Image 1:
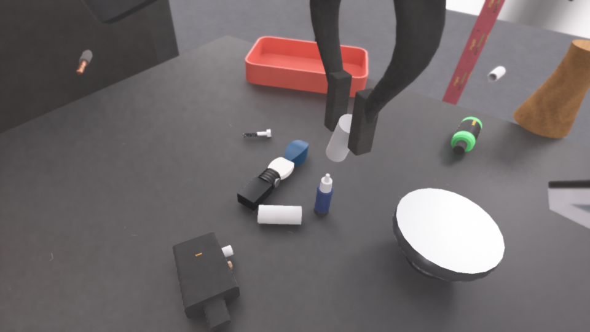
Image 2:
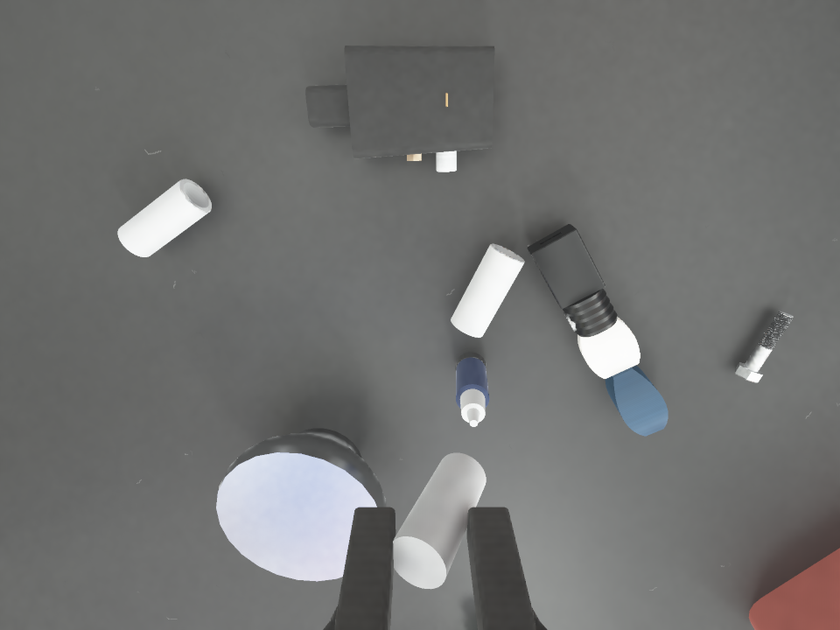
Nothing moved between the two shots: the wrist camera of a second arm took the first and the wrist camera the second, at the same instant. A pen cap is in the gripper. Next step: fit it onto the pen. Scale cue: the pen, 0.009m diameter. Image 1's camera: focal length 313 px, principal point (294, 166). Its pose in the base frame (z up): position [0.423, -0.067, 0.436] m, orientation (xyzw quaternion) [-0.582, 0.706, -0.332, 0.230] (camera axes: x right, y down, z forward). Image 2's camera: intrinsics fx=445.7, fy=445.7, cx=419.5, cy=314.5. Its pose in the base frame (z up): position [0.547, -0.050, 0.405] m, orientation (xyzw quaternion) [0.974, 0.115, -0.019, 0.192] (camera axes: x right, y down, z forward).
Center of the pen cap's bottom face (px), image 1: (335, 153)
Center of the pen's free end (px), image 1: (327, 174)
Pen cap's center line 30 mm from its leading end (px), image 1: (349, 126)
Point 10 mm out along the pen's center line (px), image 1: (329, 164)
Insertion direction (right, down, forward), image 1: [-0.06, 0.74, 0.67]
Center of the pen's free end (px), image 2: (473, 423)
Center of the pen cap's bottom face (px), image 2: (462, 473)
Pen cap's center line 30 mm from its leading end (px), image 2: (421, 554)
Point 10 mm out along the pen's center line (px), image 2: (474, 442)
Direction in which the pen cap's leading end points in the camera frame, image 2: [0.39, -0.29, 0.87]
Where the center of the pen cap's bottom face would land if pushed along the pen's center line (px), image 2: (462, 423)
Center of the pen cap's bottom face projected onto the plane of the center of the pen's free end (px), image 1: (330, 178)
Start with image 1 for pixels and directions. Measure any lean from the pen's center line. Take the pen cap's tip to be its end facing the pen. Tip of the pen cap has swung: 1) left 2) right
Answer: 1
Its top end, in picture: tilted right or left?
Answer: right
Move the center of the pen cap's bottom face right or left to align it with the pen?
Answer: Left
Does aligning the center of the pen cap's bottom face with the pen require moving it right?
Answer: No
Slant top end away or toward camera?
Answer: away
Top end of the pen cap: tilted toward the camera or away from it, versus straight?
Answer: Toward
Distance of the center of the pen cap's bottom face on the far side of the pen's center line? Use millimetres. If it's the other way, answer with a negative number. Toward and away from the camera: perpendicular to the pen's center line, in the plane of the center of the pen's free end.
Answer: -2.8
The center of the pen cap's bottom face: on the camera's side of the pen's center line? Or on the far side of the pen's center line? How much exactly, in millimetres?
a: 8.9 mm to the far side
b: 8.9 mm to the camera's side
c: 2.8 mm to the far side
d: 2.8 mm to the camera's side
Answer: d
